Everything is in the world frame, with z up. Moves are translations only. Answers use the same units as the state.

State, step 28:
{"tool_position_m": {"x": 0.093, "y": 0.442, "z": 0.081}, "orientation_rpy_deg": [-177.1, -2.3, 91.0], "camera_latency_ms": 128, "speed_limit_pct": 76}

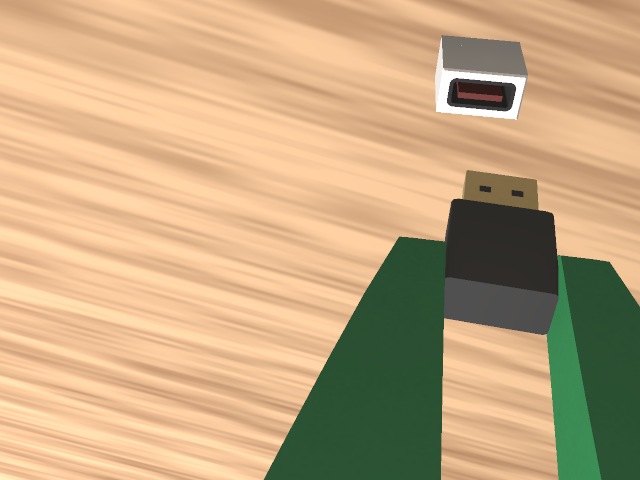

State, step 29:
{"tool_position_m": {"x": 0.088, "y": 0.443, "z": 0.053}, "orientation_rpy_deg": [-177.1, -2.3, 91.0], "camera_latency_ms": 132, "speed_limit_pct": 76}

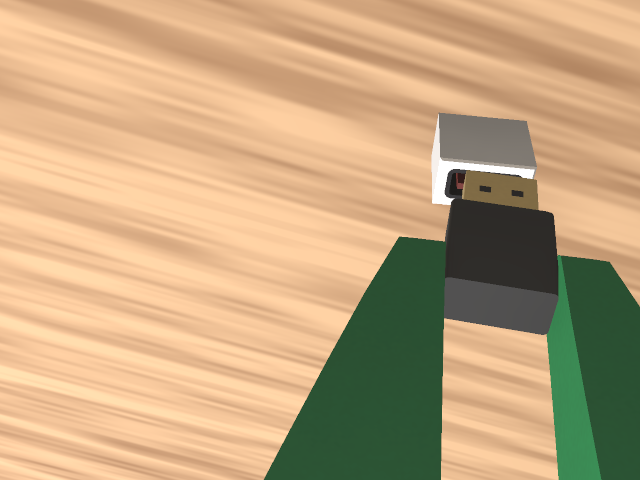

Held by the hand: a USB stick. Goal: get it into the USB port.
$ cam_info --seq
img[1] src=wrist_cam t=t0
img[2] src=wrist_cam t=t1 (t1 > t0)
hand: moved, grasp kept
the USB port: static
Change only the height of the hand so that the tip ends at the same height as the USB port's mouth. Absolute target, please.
{"x": 0.088, "y": 0.443, "z": 0.042}
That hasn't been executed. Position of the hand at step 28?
{"x": 0.093, "y": 0.442, "z": 0.081}
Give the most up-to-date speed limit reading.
76%
